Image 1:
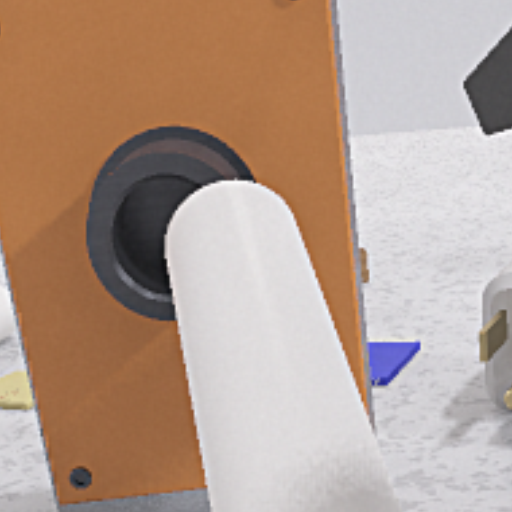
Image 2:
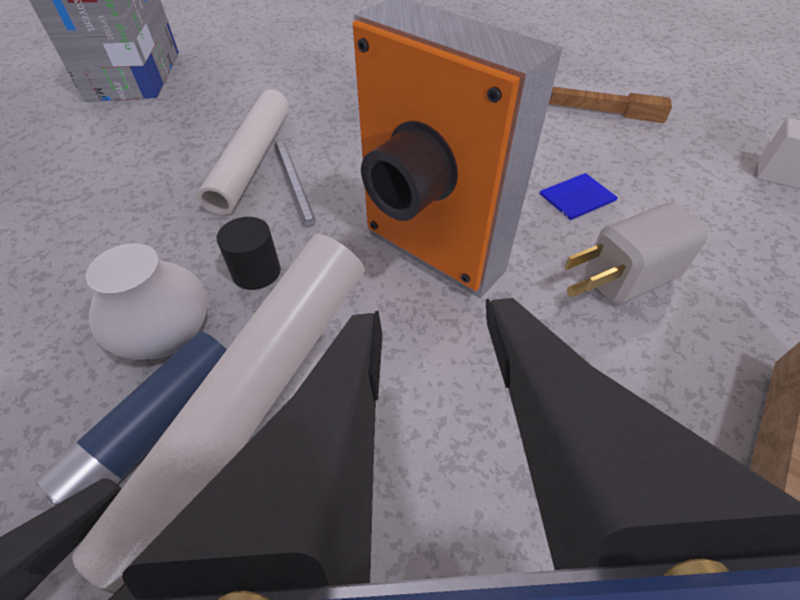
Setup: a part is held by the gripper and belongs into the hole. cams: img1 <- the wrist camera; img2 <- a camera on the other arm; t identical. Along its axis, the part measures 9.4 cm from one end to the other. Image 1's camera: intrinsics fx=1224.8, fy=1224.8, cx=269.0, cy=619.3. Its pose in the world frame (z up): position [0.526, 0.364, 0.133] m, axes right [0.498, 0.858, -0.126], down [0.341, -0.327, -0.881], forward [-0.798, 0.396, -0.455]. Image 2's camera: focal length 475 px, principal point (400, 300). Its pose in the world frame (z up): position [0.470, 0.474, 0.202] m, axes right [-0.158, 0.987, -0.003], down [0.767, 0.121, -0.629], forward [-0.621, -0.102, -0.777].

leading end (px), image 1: (232, 245)
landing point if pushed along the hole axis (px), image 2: (417, 192)
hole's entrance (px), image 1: (168, 239)
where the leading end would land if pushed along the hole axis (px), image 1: (240, 202)
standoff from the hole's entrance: 36.7 mm

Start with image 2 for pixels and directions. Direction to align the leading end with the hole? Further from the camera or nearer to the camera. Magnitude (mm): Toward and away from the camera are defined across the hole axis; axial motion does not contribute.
further, 11.0 mm
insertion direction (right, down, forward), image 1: [0.01, -0.46, 0.89]
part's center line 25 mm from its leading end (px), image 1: (257, 339)

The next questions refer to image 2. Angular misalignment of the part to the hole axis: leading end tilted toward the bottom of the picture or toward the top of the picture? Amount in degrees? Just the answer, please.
up, 15.1 degrees
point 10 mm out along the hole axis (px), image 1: (162, 251)
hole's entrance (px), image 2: (389, 187)
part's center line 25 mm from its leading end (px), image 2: (287, 325)
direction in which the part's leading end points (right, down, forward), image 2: [0.52, -0.80, 0.30]
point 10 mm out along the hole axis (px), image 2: (369, 202)

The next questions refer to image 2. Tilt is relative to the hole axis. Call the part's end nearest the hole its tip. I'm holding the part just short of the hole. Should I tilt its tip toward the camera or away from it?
Away from the camera.
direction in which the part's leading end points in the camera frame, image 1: [-0.14, -0.66, 0.73]
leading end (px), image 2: (338, 254)
